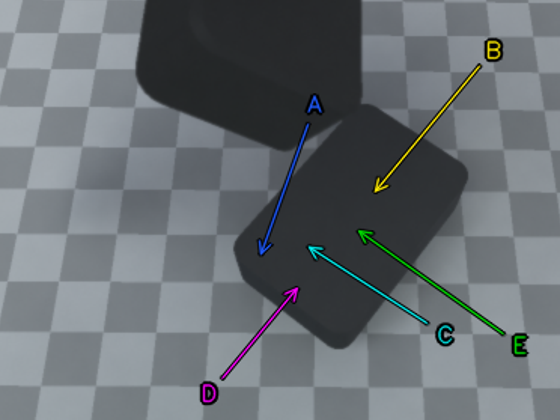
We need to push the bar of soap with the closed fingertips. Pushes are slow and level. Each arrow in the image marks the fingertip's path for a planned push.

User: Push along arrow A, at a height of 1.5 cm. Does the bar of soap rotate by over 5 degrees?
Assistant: Yes
